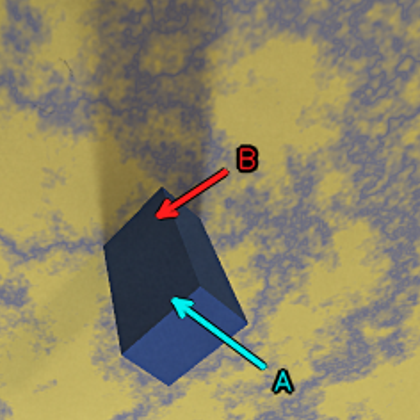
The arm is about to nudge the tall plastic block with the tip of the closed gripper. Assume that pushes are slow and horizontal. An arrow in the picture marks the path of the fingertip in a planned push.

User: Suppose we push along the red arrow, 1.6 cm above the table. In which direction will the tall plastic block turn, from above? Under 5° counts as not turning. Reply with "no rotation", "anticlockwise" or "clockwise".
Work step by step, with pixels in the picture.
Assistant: The push goes from [225, 172] to [159, 215].
In the picture, it goes mostly left.
The center of mass is at [165, 279]. Projected to the push's height, it's at [156, 250].
The push's line passes above the center of mass.
Pushing left, above the center of mass, turns it counterclockwise.
Answer: anticlockwise
